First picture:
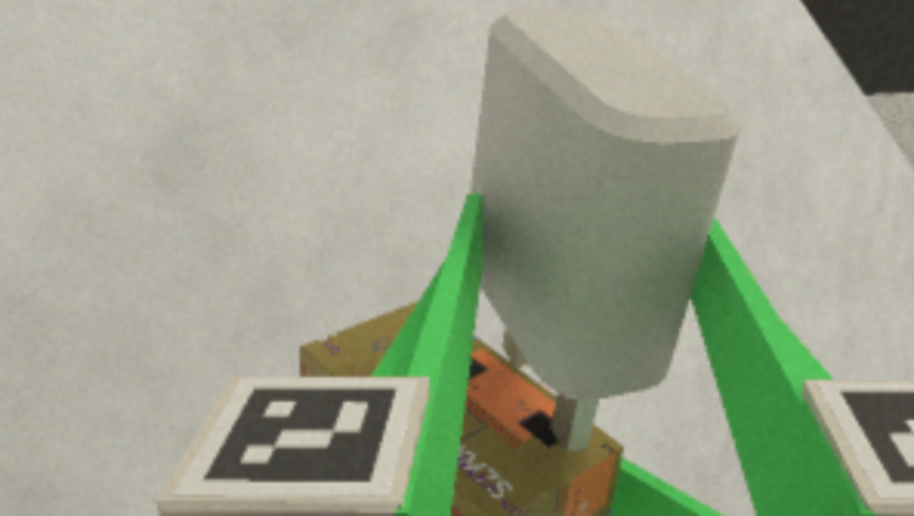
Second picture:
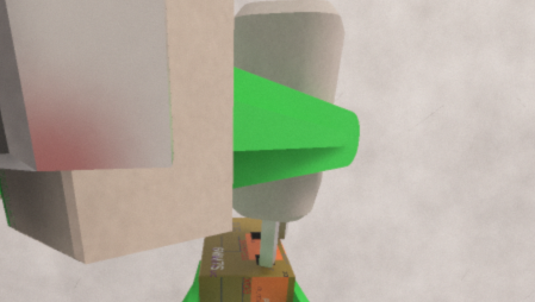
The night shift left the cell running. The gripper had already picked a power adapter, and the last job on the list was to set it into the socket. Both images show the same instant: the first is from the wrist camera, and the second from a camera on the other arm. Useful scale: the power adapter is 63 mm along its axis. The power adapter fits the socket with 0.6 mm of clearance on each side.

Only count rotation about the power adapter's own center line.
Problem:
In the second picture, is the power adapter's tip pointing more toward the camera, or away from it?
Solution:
Away
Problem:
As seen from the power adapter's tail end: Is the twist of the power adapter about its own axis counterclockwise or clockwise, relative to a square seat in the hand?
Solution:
Counterclockwise
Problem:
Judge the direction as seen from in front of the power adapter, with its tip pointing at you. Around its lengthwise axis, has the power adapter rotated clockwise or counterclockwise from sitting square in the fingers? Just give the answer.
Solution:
Clockwise
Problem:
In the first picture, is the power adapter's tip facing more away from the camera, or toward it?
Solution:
Away
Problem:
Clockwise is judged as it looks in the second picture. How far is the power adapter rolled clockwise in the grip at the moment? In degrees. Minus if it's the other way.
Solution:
-24
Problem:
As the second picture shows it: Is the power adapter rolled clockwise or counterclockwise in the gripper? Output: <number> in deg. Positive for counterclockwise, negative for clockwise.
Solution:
24
